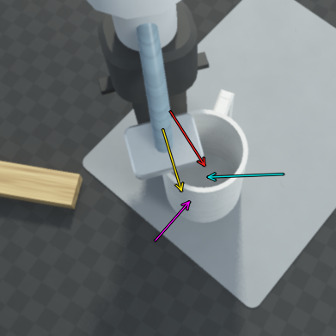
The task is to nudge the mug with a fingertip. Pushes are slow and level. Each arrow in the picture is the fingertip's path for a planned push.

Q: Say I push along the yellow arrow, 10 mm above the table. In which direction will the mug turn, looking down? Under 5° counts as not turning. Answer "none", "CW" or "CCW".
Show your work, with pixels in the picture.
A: The push goes from (162, 129) to (181, 190).
In the picture, it goes mostly down.
The center of mass is at (205, 165). Projected to the push's height, it's at (205, 176).
The push's line passes left of the center of mass.
Pushing down, left of the center of mass, turns it counterclockwise.
Answer: CCW
